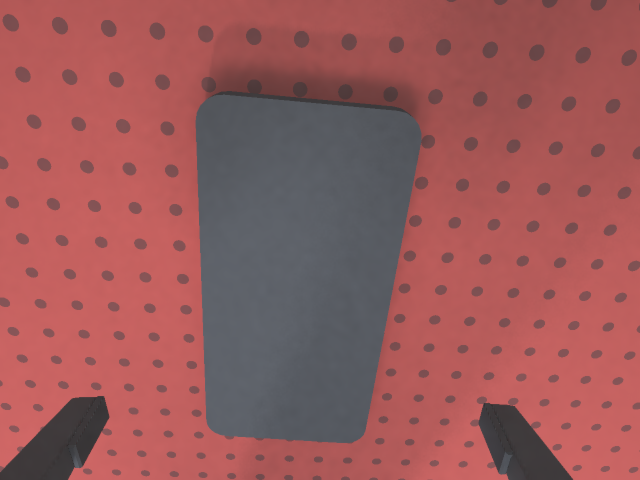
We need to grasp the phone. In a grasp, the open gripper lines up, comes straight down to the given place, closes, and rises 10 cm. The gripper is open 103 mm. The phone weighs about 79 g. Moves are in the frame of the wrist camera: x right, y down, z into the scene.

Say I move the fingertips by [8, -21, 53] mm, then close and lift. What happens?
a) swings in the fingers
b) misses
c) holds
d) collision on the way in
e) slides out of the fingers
c
